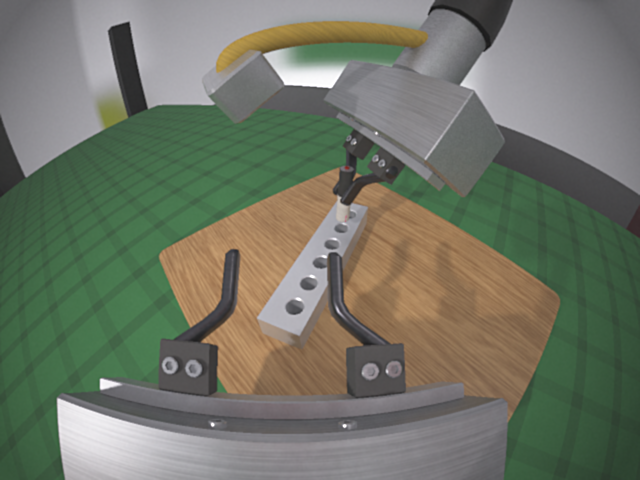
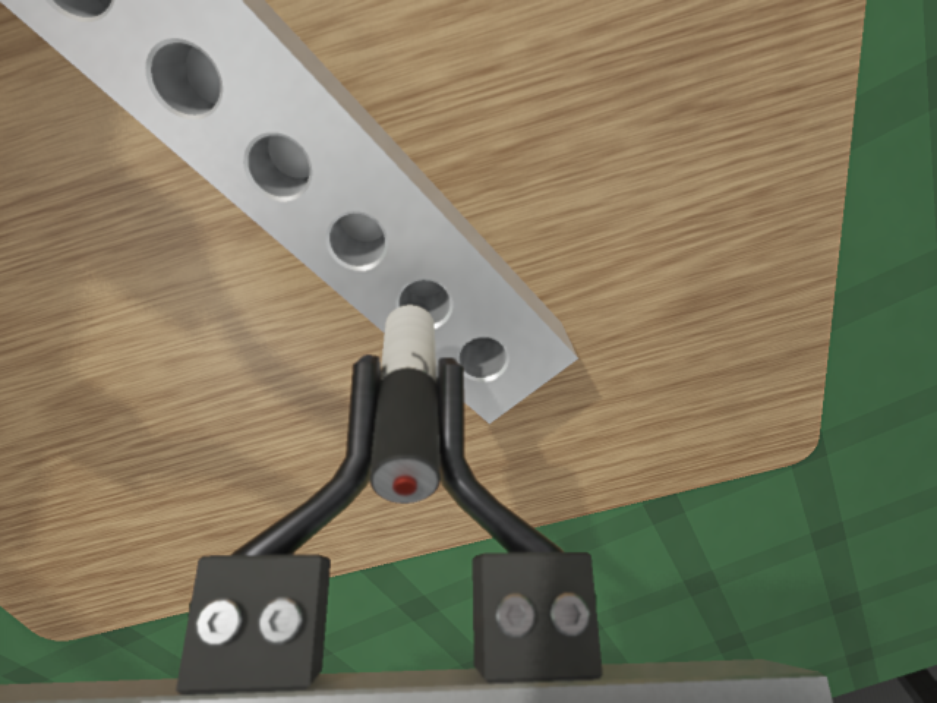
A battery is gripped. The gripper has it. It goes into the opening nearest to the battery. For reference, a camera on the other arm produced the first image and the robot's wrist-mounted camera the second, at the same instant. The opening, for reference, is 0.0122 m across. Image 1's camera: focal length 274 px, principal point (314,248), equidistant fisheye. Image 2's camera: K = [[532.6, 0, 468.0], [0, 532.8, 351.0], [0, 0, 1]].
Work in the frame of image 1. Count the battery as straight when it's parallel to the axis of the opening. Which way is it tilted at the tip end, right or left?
left
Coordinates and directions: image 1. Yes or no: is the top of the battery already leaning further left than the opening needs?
no
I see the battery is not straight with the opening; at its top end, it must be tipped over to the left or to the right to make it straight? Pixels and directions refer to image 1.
It must be tipped to the left.
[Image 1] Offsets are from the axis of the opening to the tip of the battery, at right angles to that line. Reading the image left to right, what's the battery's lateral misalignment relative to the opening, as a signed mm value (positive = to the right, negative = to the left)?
+0.6 mm
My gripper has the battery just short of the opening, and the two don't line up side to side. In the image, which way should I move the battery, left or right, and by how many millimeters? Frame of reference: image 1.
Left, 0.6 mm
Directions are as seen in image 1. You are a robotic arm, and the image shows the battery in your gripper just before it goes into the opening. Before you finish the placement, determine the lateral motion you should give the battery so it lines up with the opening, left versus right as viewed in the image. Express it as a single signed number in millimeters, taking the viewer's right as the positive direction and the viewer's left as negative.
-0.6 mm
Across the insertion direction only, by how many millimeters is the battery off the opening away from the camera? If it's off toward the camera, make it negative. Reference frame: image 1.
-3.2 mm
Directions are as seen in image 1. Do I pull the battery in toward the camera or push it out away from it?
Push it out away from the camera, 3.2 mm.
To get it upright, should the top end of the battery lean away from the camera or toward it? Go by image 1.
toward
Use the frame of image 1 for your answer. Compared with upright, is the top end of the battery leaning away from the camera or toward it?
away
